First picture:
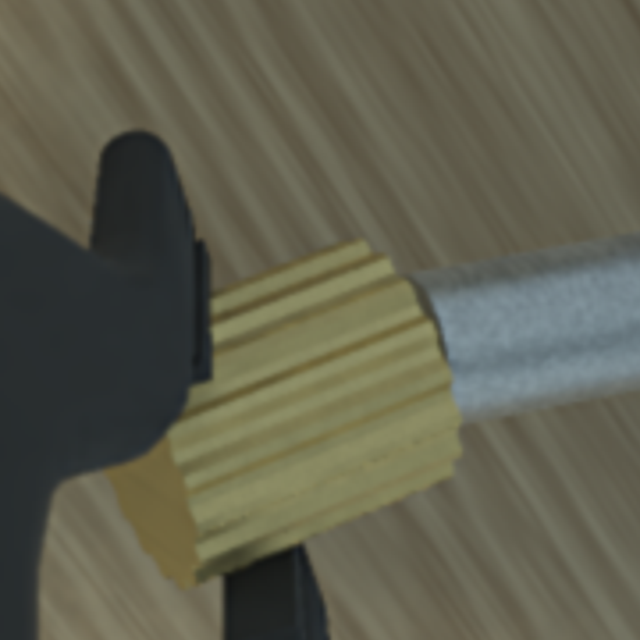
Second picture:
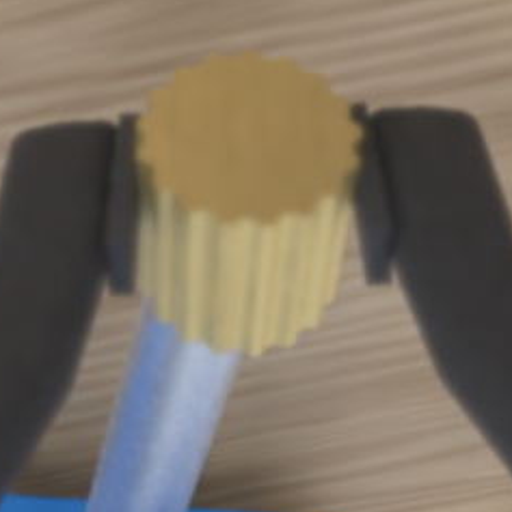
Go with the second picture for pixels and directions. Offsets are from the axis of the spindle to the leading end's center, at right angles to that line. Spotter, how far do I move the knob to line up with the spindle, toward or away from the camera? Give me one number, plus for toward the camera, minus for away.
-3 mm
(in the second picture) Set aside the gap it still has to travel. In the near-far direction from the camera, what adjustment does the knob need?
Move it farther from the camera.
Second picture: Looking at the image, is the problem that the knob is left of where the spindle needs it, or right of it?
It's right of it.
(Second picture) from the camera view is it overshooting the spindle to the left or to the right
to the right
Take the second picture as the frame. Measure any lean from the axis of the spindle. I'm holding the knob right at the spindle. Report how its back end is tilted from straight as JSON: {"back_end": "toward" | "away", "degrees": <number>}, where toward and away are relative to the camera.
{"back_end": "toward", "degrees": 7.3}
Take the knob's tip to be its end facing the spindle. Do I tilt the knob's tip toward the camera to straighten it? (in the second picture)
Yes.
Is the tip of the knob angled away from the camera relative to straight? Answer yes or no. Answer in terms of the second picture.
yes
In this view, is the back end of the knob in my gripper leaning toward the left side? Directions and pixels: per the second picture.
Yes
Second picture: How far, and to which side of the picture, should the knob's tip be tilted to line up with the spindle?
7.7° to the left
